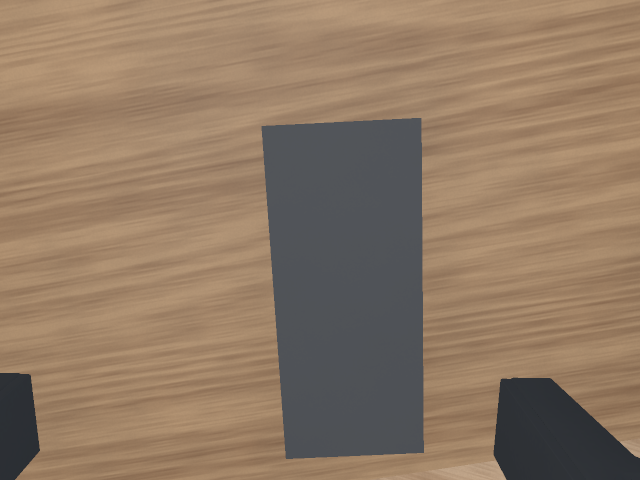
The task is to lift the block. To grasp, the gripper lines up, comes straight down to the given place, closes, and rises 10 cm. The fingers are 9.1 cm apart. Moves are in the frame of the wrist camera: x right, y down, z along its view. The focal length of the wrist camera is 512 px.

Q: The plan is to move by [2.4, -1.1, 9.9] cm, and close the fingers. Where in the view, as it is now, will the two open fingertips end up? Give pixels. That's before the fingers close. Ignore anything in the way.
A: [236, 300] and [469, 302]

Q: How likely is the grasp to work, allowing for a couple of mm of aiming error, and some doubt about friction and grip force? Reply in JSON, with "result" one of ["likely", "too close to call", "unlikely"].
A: {"result": "likely"}
